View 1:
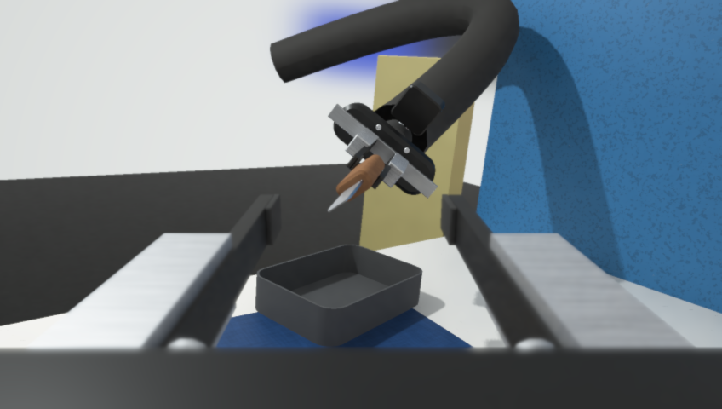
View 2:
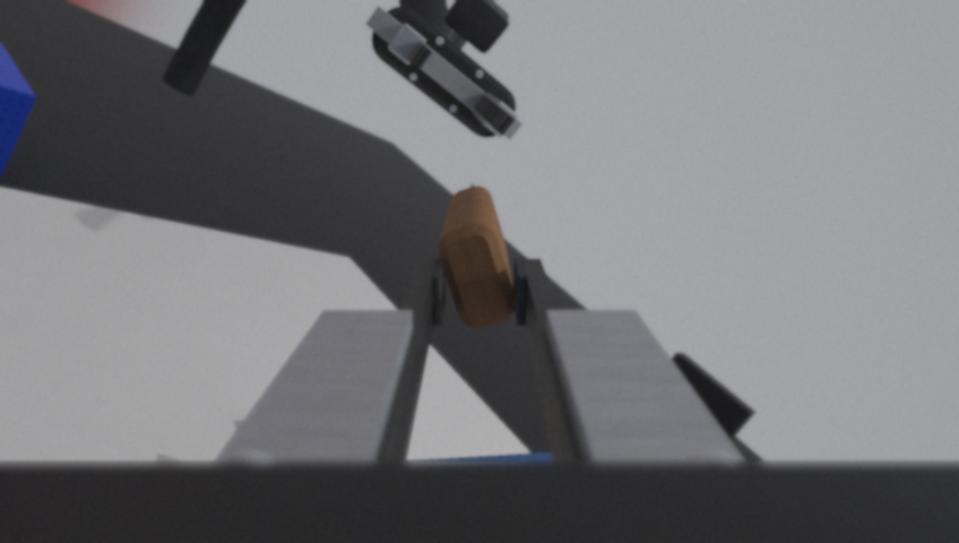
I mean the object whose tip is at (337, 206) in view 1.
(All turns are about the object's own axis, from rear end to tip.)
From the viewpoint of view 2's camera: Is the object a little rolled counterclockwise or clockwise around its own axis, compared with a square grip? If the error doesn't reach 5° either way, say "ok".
Counterclockwise
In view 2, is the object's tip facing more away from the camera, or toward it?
Away
